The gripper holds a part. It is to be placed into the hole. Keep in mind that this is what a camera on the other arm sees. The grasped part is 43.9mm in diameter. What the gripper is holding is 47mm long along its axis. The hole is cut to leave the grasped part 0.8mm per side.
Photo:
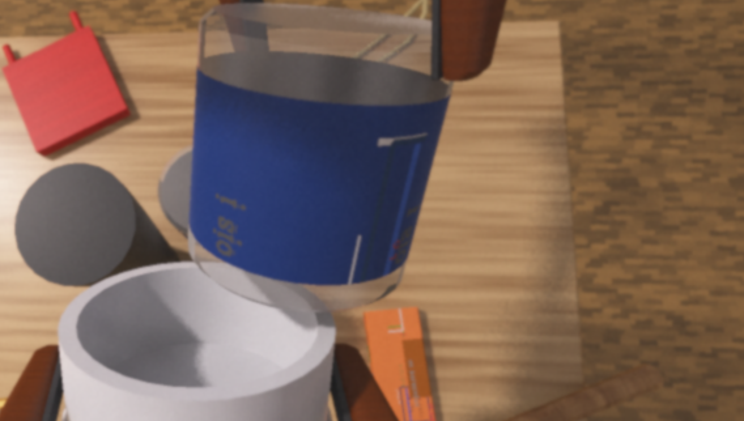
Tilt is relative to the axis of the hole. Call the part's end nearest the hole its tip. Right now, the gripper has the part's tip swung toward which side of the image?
Left
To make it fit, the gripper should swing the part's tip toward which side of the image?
Right
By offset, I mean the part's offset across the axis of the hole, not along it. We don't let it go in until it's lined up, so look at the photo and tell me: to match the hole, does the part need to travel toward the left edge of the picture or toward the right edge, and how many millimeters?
Toward the left edge, 18.6 mm
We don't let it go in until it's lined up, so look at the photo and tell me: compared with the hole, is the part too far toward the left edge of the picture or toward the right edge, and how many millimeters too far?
Toward the right edge, 18.6 mm
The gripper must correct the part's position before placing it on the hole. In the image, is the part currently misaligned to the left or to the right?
To the right
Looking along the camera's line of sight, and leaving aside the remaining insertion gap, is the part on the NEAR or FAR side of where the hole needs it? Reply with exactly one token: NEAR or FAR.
FAR
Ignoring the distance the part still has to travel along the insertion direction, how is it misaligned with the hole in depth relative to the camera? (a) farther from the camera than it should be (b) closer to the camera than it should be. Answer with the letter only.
a
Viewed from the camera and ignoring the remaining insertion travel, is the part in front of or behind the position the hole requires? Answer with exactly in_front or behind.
behind
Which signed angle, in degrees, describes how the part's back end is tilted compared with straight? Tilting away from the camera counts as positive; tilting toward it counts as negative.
-7°
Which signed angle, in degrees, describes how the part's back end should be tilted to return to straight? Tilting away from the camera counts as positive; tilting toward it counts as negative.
+7°
